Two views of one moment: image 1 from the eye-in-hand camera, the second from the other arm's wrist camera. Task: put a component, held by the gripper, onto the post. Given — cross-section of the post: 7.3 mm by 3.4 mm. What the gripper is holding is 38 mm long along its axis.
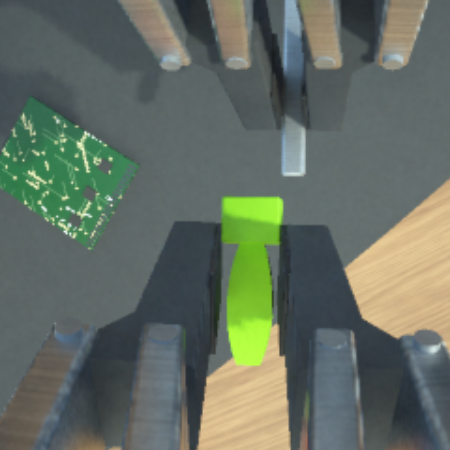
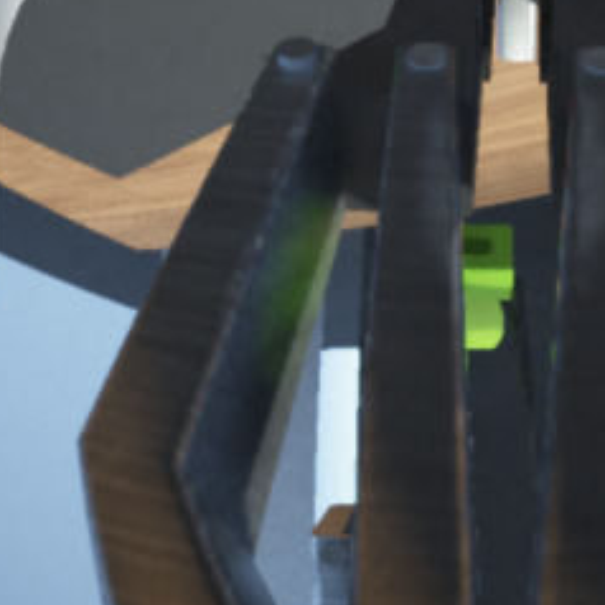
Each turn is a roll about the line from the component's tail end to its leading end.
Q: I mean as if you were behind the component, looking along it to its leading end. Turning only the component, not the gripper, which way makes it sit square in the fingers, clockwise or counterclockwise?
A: Clockwise
